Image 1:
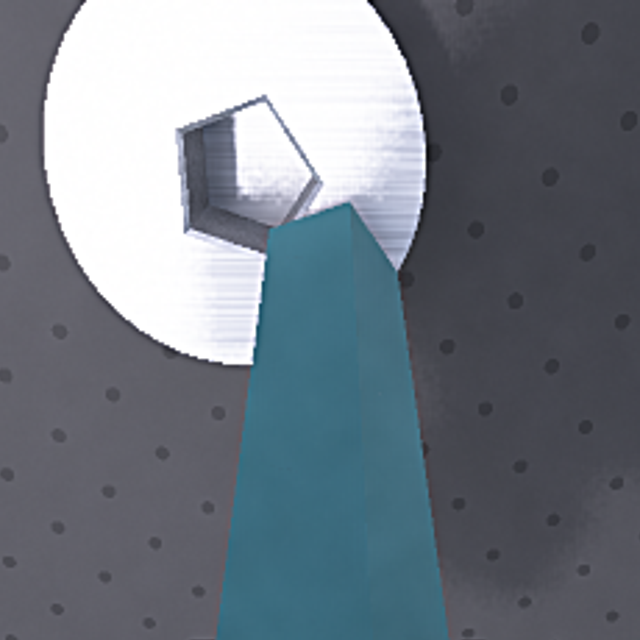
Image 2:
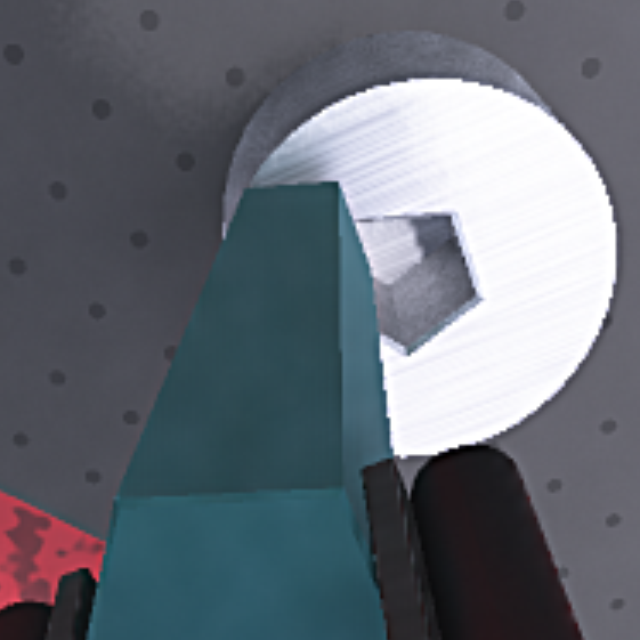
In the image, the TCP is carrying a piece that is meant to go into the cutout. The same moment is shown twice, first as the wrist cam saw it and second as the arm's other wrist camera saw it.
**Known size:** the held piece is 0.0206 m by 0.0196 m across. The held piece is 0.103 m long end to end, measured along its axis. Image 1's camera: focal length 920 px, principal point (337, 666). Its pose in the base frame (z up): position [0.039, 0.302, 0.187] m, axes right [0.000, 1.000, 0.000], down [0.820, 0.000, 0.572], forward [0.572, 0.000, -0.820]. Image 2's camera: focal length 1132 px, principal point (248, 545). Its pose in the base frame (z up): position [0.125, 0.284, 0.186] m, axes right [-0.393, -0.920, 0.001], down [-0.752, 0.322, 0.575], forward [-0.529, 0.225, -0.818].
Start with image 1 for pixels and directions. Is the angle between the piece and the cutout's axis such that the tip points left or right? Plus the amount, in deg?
0°

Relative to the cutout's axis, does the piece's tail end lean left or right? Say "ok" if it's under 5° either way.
ok

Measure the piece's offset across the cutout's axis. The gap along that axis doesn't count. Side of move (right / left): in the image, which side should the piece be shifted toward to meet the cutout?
Left

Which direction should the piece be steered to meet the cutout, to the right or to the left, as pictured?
It should be steered to the left.

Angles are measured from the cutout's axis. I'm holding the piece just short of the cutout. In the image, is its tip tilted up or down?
Up

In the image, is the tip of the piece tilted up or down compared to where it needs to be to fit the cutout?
up

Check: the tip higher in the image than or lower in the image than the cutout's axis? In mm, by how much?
Lower, 11.8 mm

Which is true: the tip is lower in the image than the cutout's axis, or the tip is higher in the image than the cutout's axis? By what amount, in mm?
Lower, 11.8 mm
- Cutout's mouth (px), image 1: (244, 183)
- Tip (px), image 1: (327, 271)
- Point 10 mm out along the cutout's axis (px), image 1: (238, 193)
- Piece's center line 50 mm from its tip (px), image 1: (327, 436)
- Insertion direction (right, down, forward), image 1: [0.00, -0.57, 0.82]
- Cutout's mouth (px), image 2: (405, 281)
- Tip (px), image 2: (295, 249)
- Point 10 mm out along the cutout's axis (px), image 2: (414, 309)
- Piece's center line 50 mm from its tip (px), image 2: (280, 358)
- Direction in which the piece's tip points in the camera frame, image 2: [0.07, -0.45, 0.89]
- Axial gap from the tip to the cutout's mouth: 3.0 mm
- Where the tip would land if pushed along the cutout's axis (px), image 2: (295, 241)
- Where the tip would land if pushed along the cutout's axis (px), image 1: (327, 266)

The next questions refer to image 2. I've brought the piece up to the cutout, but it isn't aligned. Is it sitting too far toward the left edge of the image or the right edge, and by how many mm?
The left edge, 14.2 mm

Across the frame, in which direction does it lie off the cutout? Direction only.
left
